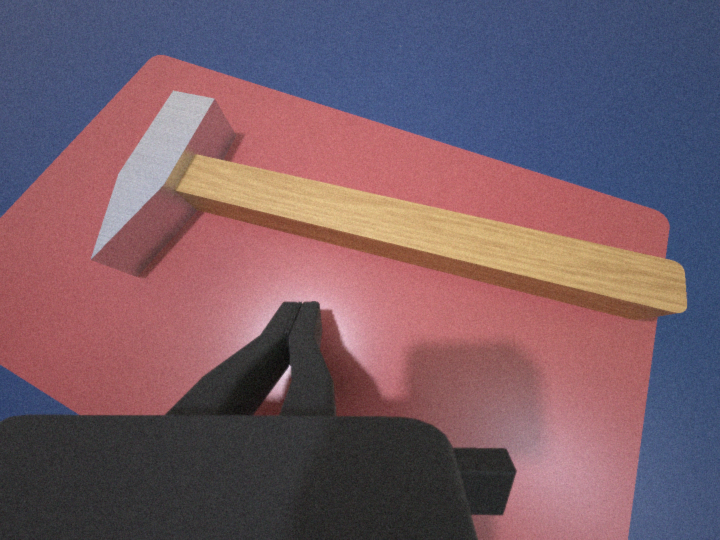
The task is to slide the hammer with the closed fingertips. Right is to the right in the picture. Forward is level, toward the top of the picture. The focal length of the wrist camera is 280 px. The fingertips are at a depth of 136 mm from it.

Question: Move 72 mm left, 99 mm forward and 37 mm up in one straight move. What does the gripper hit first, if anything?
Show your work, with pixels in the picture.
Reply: Path of the gripper's tip: (302, 317) to (150, 102)
Height above the table: 11 mm to 47 mm
Nothing is in the way.
Answer: Nothing

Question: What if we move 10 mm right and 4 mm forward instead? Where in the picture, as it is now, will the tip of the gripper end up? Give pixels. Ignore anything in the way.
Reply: (324, 309)

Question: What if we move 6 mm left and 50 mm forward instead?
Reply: (296, 226)
